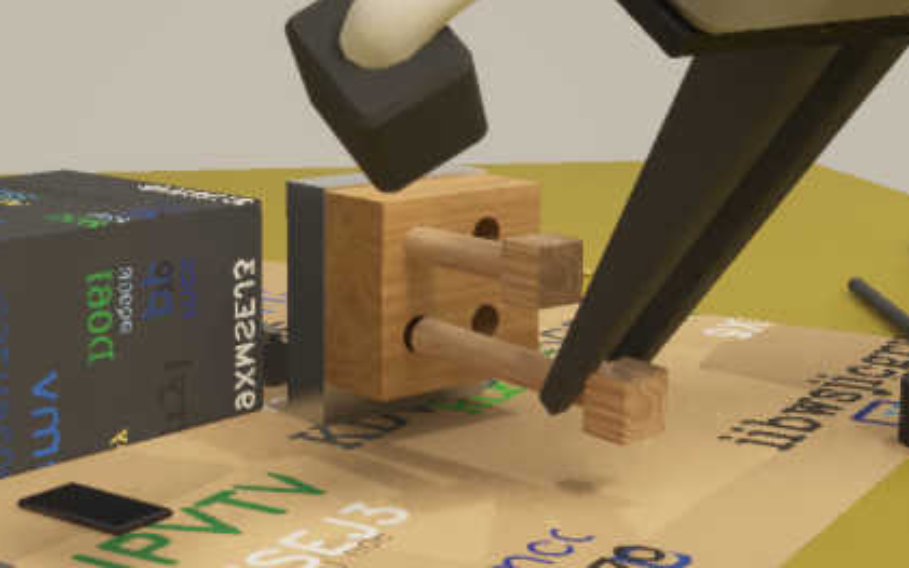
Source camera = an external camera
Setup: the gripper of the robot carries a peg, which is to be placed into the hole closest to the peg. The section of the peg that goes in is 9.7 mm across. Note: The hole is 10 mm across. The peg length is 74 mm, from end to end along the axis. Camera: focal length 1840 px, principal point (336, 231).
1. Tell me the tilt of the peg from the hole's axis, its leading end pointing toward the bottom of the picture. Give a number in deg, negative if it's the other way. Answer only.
-2
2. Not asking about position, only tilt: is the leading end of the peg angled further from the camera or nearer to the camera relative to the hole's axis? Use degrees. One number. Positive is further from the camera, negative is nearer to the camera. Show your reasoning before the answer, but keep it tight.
Leading end at (423, 335)
50 mm back along its center line: (567, 382)
If it were straight, that would be at (557, 371)
The difference has a component of 13.7 px further from the camera
At about 2.84 px/mm, that's 13.7 / 2.84 = 4.8 mm
Its tail end leans asin(4.8 / 50) = 6° that way, so its leading end points nearer to the camera
Answer: -6
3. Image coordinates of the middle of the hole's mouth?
(417, 334)
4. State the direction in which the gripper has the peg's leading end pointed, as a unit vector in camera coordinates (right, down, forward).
[-0.67, -0.19, 0.72]
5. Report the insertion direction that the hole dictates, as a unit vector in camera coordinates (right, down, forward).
[-0.61, -0.13, 0.78]
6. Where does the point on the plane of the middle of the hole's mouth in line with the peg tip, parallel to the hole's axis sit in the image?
(417, 333)
